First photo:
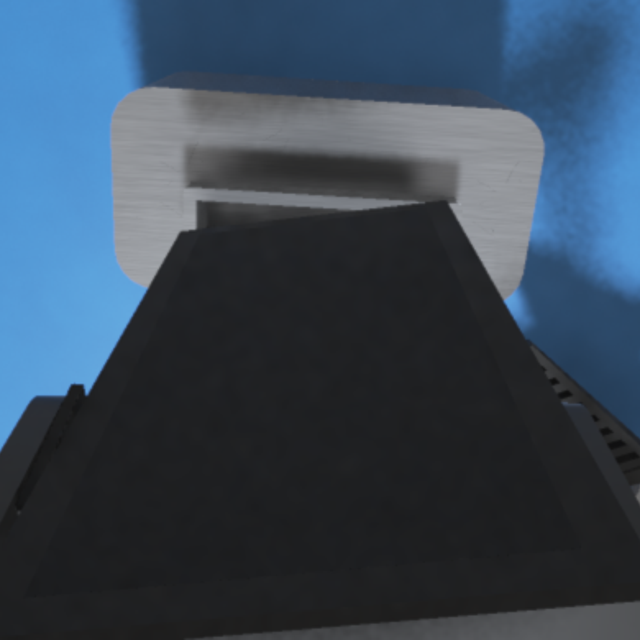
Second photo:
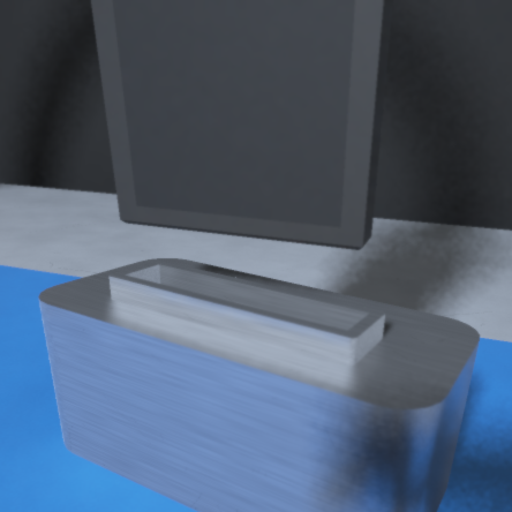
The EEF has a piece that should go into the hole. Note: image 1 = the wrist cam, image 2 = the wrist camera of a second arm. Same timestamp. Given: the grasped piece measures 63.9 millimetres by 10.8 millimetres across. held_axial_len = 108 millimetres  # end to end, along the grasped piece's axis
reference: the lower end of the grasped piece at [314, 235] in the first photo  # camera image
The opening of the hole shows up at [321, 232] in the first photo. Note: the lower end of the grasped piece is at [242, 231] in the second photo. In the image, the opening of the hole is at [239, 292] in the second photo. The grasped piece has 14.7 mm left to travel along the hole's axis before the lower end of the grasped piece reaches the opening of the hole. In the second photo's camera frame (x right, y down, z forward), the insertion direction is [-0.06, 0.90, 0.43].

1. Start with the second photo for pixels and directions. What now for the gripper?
Turn the piece 11° clockwise, as seen from its back end. Shift the piece 4.5 mm to the near side. Then push it straight in.
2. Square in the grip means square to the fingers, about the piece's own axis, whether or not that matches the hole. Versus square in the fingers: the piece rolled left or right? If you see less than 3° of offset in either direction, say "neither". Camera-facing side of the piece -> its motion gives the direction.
Right
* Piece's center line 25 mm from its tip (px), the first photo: [313, 278]
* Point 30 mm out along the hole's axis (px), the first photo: [322, 275]
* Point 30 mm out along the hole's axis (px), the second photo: [240, 170]
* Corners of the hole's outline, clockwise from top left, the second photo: [124, 274], [159, 264], [369, 313], [347, 330]
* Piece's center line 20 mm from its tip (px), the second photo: [240, 147]
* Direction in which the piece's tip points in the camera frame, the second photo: [-0.04, 0.89, 0.46]
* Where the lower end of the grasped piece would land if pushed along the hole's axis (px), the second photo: [242, 287]
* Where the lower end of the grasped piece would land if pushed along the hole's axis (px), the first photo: [314, 217]
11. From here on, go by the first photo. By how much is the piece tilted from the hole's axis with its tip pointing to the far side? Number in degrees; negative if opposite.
-2
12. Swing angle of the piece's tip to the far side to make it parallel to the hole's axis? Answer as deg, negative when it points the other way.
+2
